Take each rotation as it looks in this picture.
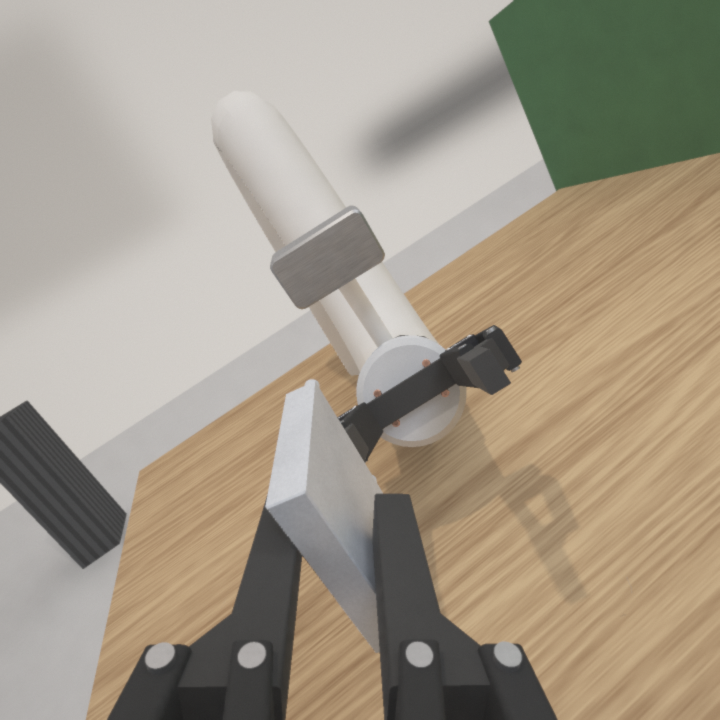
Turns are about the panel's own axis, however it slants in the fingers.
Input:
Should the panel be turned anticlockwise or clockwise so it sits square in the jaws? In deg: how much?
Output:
clockwise, 28°

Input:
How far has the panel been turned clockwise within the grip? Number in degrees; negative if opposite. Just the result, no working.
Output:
-28
